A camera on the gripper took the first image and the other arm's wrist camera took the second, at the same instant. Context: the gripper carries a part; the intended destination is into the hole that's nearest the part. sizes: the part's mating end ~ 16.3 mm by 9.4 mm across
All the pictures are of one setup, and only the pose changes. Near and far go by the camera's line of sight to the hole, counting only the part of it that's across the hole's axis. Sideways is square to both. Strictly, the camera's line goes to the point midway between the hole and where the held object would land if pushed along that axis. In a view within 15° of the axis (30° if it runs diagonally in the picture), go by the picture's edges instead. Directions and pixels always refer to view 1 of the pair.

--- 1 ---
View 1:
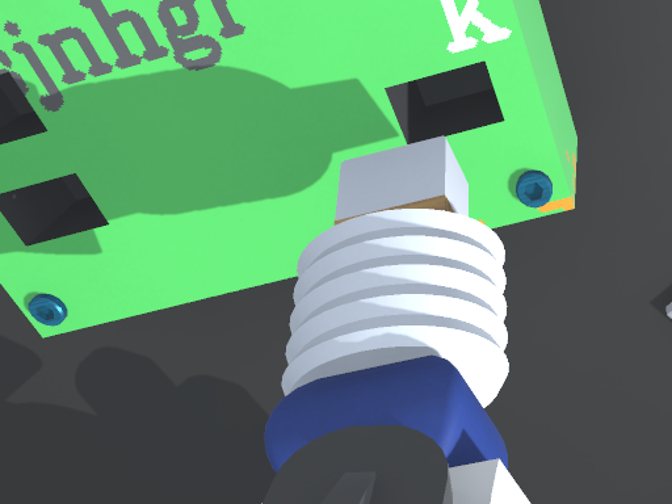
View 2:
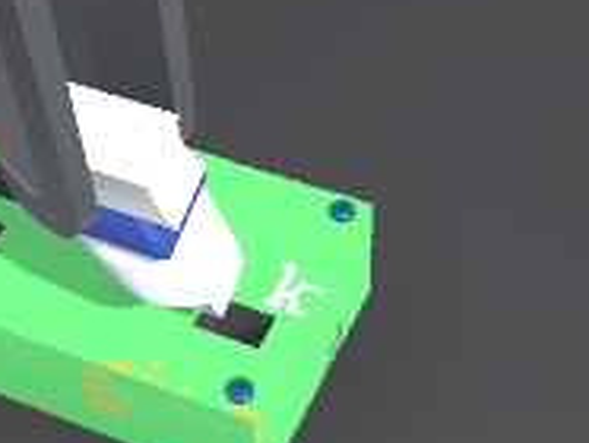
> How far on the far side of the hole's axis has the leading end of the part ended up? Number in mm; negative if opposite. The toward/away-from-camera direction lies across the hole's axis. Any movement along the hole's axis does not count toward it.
6.8

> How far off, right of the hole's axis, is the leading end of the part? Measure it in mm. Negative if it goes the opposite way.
-1.7

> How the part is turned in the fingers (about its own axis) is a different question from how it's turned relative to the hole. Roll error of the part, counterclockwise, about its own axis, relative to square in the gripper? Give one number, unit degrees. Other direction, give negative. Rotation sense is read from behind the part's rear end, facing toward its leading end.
14.1

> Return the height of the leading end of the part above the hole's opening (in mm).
13.5 mm

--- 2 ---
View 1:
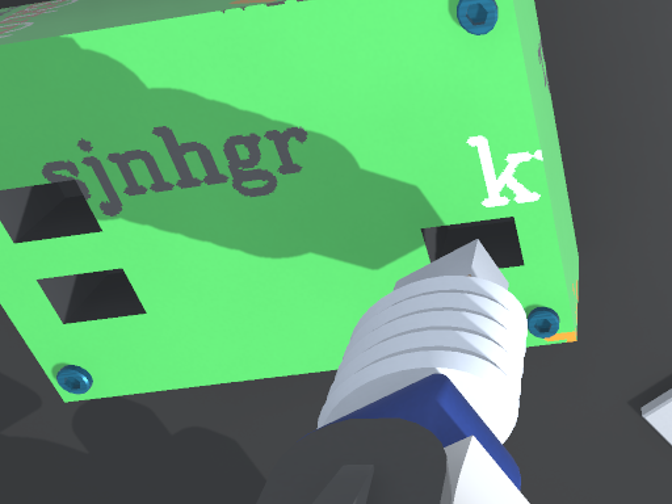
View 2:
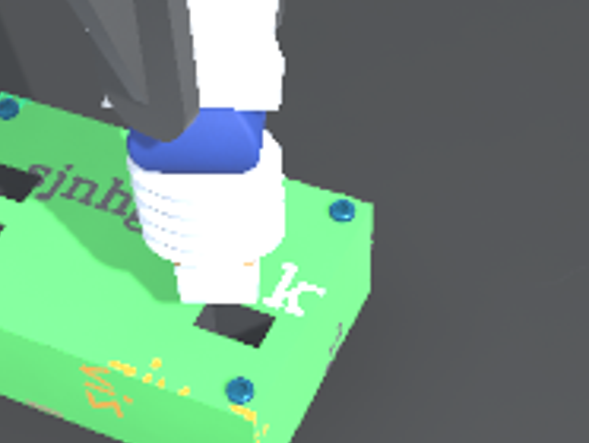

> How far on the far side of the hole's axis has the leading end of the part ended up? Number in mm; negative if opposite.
1.0

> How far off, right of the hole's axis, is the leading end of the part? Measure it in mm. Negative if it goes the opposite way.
-2.0

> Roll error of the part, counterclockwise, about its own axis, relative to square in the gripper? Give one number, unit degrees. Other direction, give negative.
28.0

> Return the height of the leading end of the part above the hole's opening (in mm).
11.0 mm

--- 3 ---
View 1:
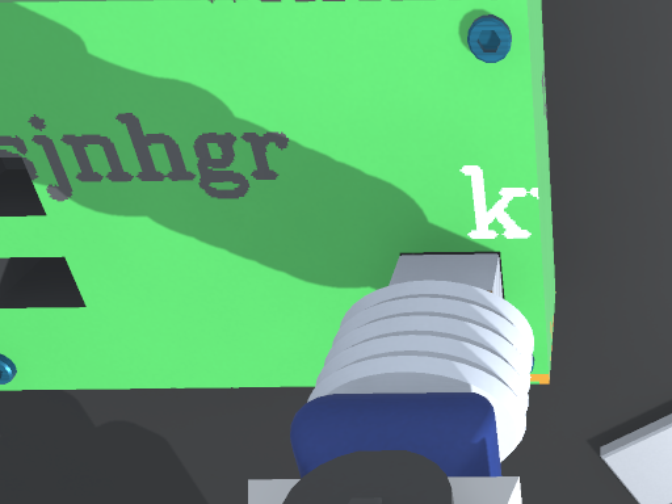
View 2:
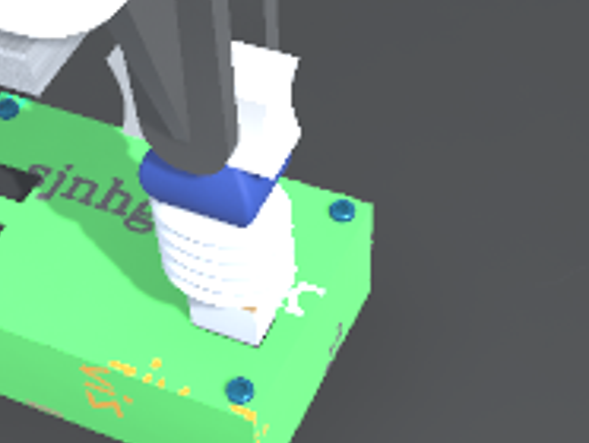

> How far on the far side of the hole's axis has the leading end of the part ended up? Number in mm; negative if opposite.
0.0

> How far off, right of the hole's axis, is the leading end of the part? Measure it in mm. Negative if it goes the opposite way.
0.0

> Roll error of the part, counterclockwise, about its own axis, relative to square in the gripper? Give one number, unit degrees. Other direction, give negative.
0.0

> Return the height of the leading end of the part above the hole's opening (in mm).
0.1 mm

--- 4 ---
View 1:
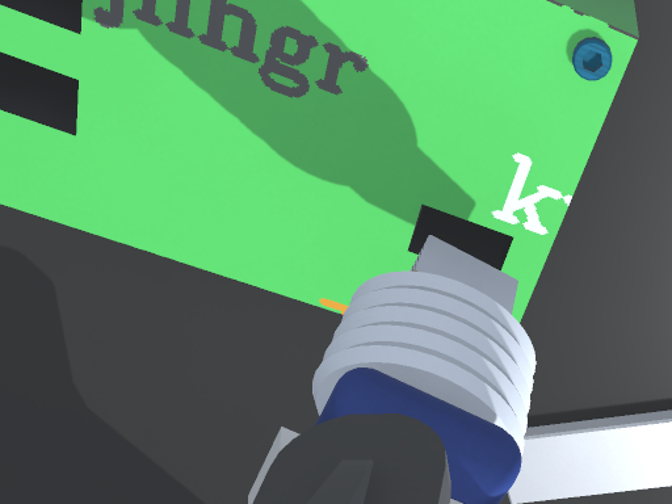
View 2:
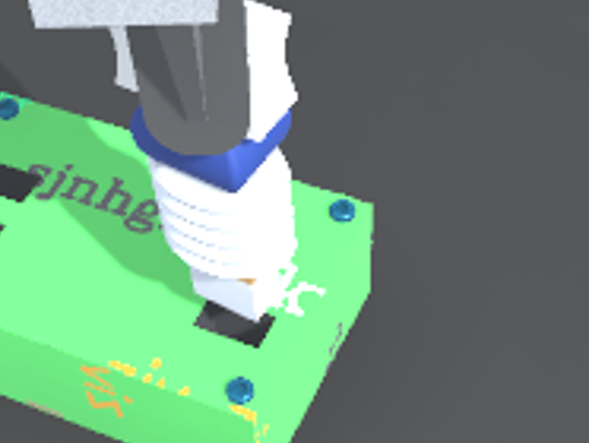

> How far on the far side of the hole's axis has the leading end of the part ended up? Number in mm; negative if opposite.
0.2

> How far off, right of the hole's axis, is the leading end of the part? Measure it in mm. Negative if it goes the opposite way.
1.8

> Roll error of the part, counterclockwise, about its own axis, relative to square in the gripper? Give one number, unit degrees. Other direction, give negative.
-31.4

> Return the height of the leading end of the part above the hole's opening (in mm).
10.7 mm
